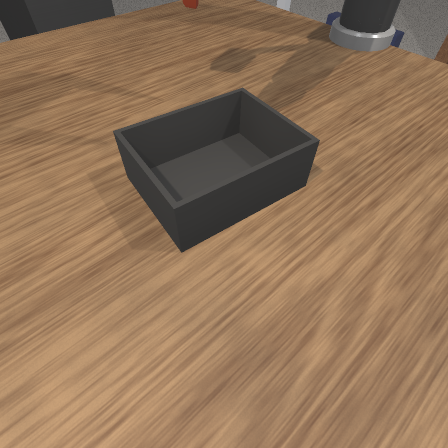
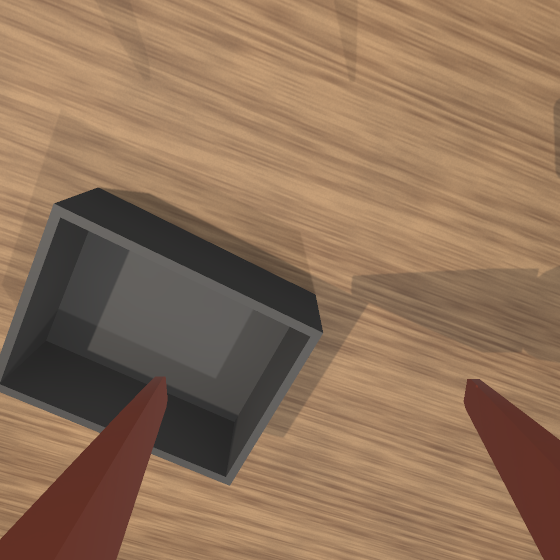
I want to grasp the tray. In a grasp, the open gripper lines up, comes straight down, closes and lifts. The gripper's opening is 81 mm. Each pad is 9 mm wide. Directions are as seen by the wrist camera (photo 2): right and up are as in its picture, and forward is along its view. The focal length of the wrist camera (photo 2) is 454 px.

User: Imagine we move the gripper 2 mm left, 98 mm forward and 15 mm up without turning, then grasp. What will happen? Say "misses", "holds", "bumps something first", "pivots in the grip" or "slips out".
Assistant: holds

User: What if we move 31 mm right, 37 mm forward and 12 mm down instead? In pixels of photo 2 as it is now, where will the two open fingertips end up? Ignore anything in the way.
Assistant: [280, 395] and [510, 397]

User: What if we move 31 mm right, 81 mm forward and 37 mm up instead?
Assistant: [281, 262] and [461, 263]

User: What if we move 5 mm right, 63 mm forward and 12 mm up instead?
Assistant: [217, 321] and [415, 323]

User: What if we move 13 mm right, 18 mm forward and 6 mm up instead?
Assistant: [221, 355] and [481, 357]

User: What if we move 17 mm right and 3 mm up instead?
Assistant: [230, 376] and [528, 378]

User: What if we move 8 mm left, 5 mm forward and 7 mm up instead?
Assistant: [142, 360] and [429, 362]

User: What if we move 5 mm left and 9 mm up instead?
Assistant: [149, 355] and [448, 357]

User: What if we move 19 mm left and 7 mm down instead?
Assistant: [97, 412] and [396, 414]
